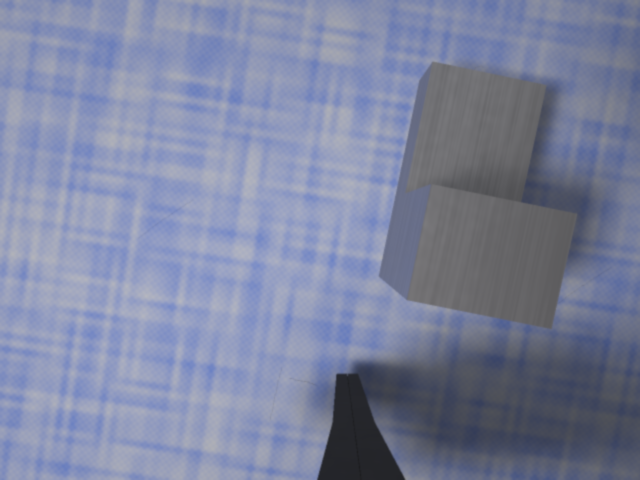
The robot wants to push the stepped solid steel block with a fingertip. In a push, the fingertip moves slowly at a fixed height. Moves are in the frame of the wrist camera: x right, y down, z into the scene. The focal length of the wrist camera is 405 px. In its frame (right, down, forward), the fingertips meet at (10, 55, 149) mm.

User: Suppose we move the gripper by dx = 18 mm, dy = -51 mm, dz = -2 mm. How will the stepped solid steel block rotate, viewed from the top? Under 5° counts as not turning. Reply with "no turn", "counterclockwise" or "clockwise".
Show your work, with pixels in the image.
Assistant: The push goes from (346, 389) to (397, 251).
In the image, it goes mostly up.
The center of mass is at (461, 211). Projected to the push's height, it's at (448, 213).
The push's line passes left of the center of mass.
Pushing up, left of the center of mass, turns it clockwise.
Answer: clockwise
